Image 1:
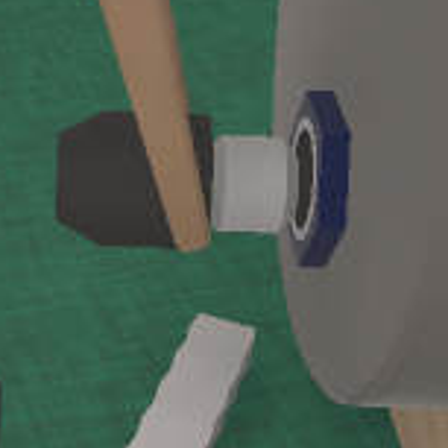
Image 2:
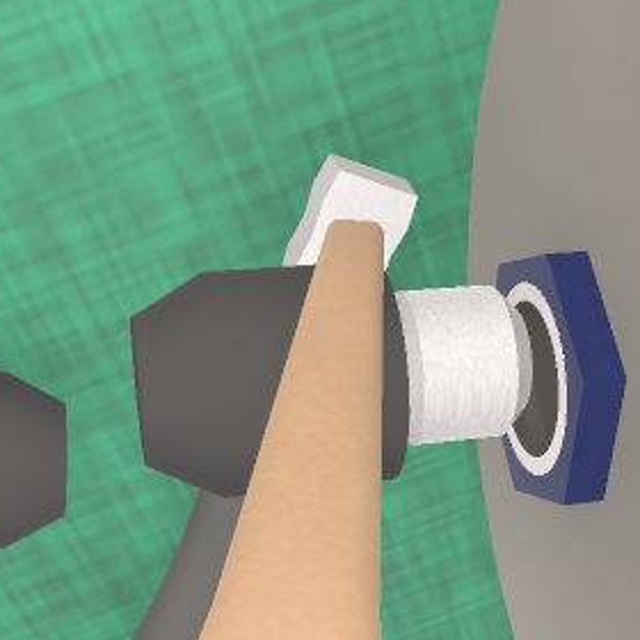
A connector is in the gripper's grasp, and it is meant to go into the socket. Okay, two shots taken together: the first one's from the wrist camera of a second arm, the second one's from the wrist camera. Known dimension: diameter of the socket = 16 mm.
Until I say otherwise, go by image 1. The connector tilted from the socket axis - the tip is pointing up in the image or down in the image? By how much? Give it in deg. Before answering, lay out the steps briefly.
Tip at [292, 185]
30 mm back along its center line: [105, 178]
If it were straight, that would be at [105, 178]
The difference has a component of 0.0 px down in the image
At about 6.21 px/mm, that's 0.0 / 6.21 = 0.0 mm
Its rear end leans asin(0.0 / 30) = 0° that way
Answer: 0 degrees

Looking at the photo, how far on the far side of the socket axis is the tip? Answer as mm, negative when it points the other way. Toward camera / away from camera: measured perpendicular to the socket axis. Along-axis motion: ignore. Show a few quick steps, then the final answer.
Image 1: tip at [292, 185], socket at [302, 178]
Image 2: tip at [513, 359], socket at [529, 379]
Let g be the gap along the axis, d the offset away from image 1's camera, and s the offset downward in image 1
s ≈ 1.2 mm
In image 1 it looks 1.5 mm out along the axis: 0.98 g + 0.21 d = 1.5
In image 2 it looks -2.2 mm across the axis (down is positive): -1.0 d - 0.04 s = -2.2
Solving: g = 1.1 mm, d = 2.2 mm
Answer: 2.2
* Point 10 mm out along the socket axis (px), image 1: [238, 176]
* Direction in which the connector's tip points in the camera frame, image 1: [1.00, 0.04, -0.02]
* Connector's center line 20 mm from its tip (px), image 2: [321, 376]
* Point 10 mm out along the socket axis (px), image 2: [434, 388]
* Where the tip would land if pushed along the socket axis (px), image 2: [523, 358]
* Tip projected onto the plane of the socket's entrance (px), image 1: [299, 186]
